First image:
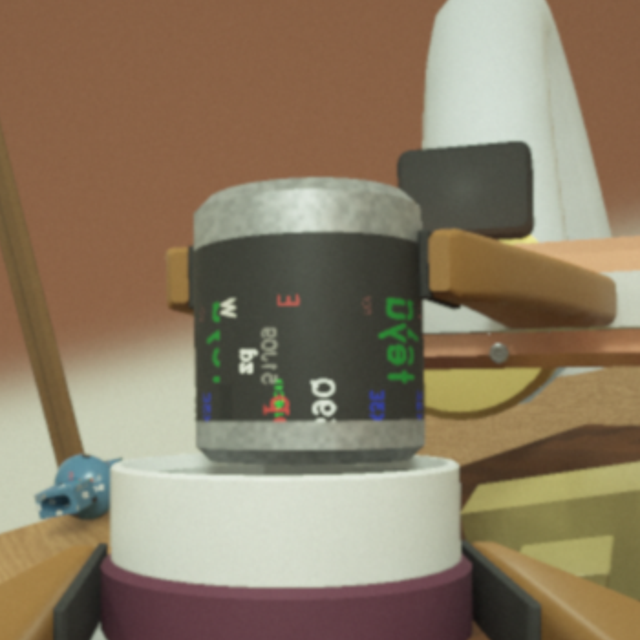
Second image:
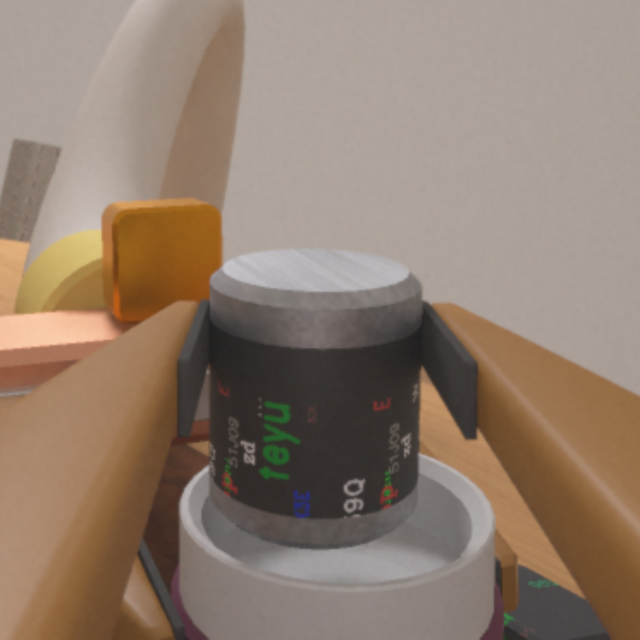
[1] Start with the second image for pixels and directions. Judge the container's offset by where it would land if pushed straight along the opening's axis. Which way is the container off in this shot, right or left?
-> It's off to the left.
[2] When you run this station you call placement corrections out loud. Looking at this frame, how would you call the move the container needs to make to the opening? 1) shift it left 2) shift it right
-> 2
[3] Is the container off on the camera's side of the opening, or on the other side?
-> the camera's side
